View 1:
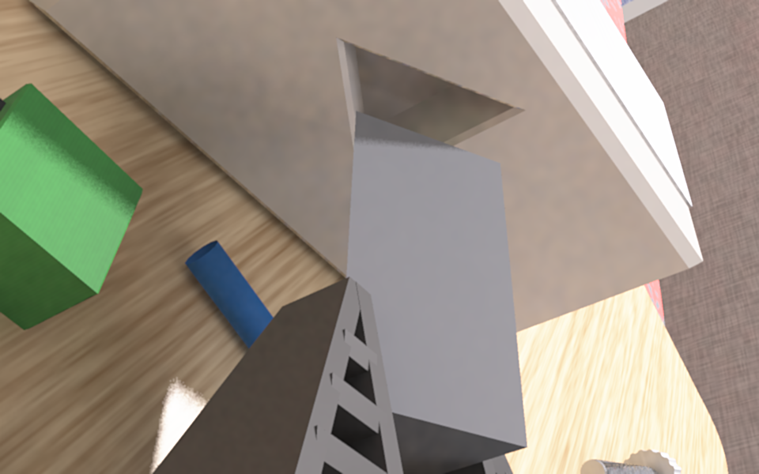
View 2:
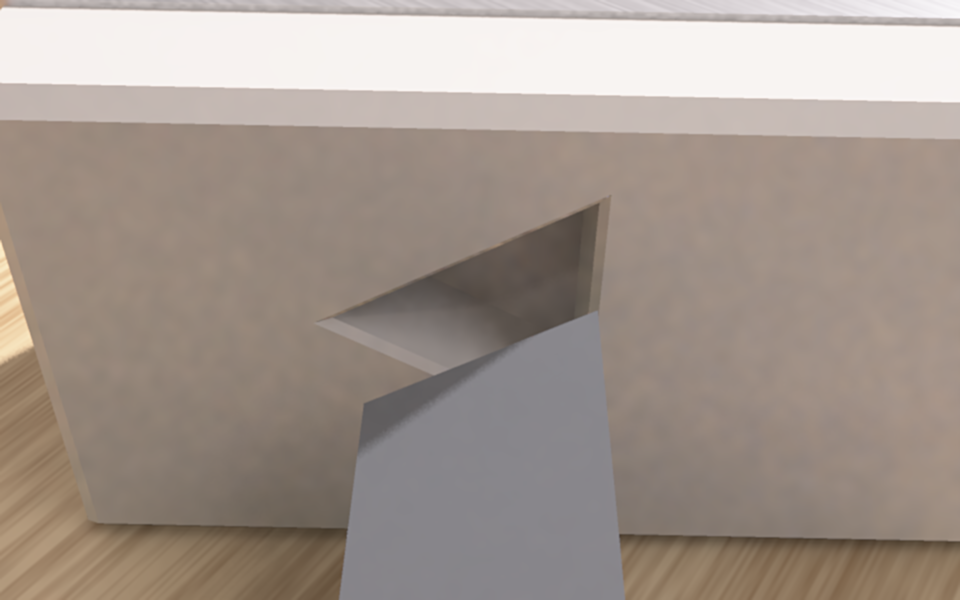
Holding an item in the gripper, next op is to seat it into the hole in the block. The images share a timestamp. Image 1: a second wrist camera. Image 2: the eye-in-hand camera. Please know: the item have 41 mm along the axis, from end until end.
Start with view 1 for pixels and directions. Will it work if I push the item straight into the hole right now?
Yes. It's lined up and straight, so slide it straight in.
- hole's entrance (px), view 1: (407, 117)
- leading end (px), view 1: (409, 168)
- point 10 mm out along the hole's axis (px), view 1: (407, 168)
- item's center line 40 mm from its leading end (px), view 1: (410, 442)
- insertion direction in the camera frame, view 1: [0.02, -0.74, 0.67]
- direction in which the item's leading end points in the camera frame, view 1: [0.02, -0.74, 0.67]
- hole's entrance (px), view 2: (502, 327)
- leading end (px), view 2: (512, 406)
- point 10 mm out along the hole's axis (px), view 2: (502, 412)
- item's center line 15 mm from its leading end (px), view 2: (514, 562)
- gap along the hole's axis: 9.1 mm
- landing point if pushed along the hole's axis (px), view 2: (512, 329)
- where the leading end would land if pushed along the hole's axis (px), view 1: (409, 121)
